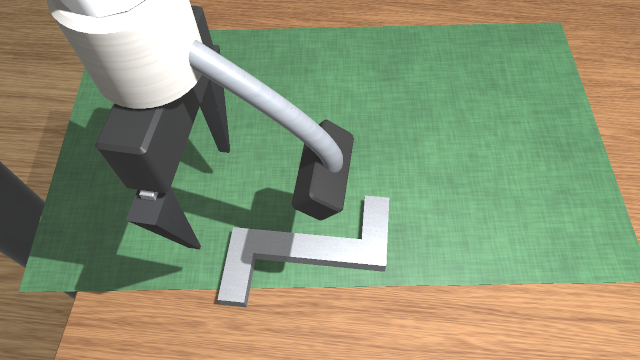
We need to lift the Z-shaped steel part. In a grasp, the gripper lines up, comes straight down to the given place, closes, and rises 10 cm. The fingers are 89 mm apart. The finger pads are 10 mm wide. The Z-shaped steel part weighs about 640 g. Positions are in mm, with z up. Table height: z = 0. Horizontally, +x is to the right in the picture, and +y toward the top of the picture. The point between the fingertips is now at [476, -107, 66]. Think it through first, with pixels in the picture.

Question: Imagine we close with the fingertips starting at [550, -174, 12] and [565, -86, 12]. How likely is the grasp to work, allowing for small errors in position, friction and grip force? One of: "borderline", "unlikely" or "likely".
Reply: Open fingertips: [300, 294] and [317, 203]
Their height above the table: 12 mm
Way in: clear.
The fingers overlap it by 4 mm from their tips.
Width at the pads: 23 mm
Once gripped, the pads press on it head-on.
Weight: about 640 g
Center of mass: [308, 249], 2 mm horizontally from the middle of where it's gripped
The pads can hold that.
Answer: likely
